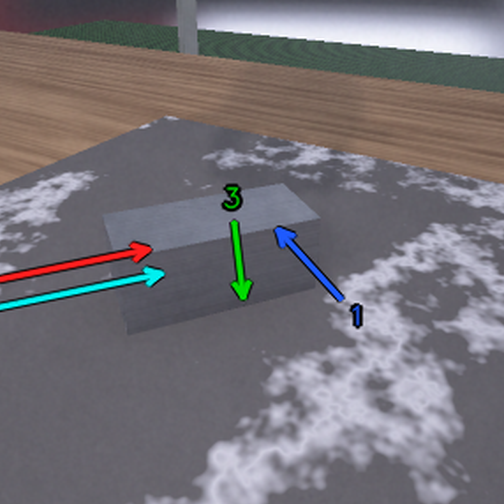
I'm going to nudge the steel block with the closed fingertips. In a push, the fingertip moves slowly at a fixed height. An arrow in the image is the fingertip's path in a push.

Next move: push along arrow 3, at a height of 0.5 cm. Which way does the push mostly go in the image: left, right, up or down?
down

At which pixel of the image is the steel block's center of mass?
(212, 252)

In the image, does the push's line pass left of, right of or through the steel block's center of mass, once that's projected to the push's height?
Right of it

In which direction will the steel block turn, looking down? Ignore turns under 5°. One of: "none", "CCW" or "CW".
CW
